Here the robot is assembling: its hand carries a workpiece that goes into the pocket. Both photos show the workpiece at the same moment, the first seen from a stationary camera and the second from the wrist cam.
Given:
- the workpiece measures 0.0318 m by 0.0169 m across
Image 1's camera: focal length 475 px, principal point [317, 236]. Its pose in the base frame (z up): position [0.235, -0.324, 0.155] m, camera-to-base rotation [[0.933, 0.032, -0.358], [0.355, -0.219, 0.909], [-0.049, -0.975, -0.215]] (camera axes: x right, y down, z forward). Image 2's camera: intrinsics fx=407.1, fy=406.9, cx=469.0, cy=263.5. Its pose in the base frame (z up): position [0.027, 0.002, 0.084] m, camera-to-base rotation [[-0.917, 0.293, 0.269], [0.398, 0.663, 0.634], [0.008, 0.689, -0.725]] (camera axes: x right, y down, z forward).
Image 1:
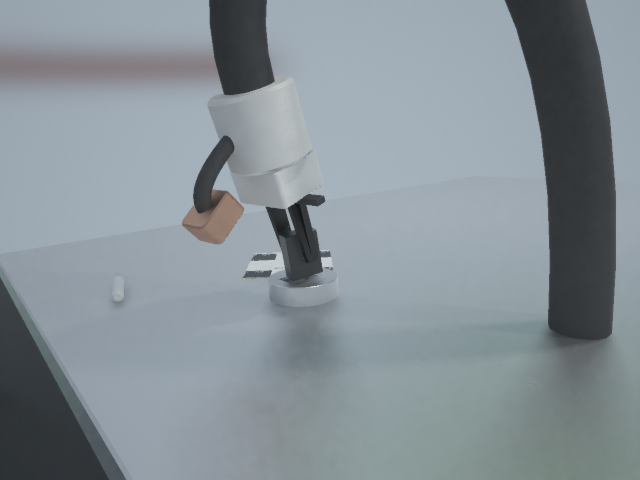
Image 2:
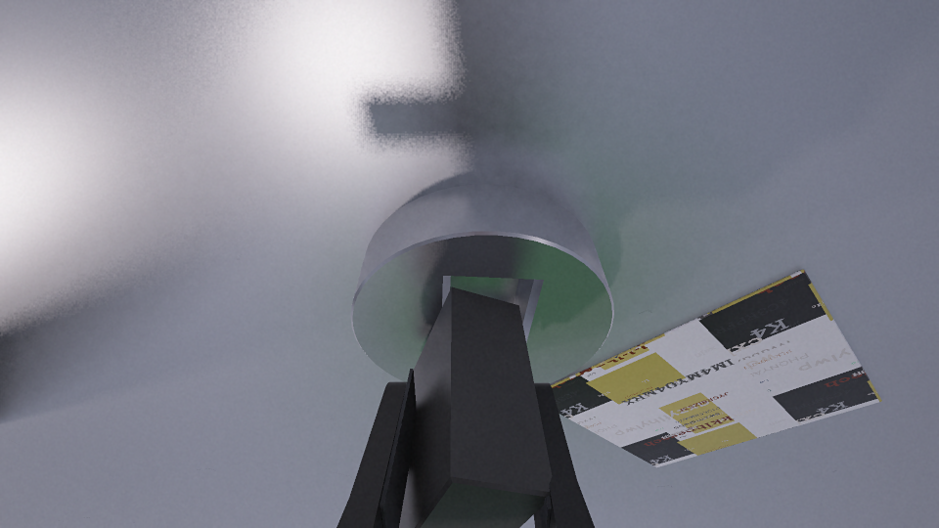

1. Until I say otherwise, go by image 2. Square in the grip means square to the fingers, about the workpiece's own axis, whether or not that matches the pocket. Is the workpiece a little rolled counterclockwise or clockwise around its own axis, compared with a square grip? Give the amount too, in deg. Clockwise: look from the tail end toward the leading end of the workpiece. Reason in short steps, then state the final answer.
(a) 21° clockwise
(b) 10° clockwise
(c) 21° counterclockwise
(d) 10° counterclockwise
Across its leading end, its midline runs from [432, 332] to [490, 346]
Square in the fingers, that would run from [430, 340] to [493, 338]
So it's rolled about 21° clockwise
Final answer: a
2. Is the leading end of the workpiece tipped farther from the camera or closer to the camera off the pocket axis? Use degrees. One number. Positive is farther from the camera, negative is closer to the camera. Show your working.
If it were straight, the workpiece would be seen about 54° from end-on
It's seen about 47° from end-on
Its tail end leans 54 - 47 = 7° closer to the camera, so its leading end points farther from the camera
Final answer: 7
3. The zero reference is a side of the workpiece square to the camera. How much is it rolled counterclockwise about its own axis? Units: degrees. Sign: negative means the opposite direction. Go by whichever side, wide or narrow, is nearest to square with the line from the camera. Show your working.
Across its leading end, its midline runs from [432, 332] to [490, 346]
Square to the camera, that would run from [430, 340] to [493, 339]
So it's rolled about 21° clockwise
Final answer: -21
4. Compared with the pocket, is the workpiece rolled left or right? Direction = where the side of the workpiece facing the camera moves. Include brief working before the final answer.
Across its leading end, its midline runs from [432, 332] to [490, 346]
Matched to the pocket, that would run from [430, 339] to [493, 340]
So it's rolled about 17° right
Final answer: right
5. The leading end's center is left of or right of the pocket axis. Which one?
left
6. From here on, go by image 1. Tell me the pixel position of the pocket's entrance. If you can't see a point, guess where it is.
[300, 276]
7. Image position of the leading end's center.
[304, 274]
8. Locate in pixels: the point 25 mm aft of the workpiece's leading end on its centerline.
[300, 250]
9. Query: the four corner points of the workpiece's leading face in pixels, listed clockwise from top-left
[287, 276], [315, 267], [322, 272], [293, 281]
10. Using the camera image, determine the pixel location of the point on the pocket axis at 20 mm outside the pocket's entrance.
[299, 257]
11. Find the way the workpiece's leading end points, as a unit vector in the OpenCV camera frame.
[0.15, 0.95, 0.28]
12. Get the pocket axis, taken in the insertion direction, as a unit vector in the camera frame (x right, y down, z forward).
[0.05, 0.98, 0.22]
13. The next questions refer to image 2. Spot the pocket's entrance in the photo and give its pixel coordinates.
[485, 328]
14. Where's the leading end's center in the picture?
[462, 339]
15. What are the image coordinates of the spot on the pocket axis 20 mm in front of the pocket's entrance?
[489, 400]
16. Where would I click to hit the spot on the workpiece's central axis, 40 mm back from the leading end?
[465, 510]
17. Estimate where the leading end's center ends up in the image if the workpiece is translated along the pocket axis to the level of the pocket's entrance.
[462, 328]
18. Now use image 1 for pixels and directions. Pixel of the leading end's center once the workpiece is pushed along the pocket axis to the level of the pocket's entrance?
[305, 278]
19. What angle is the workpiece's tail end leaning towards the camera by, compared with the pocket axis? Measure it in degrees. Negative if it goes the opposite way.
4
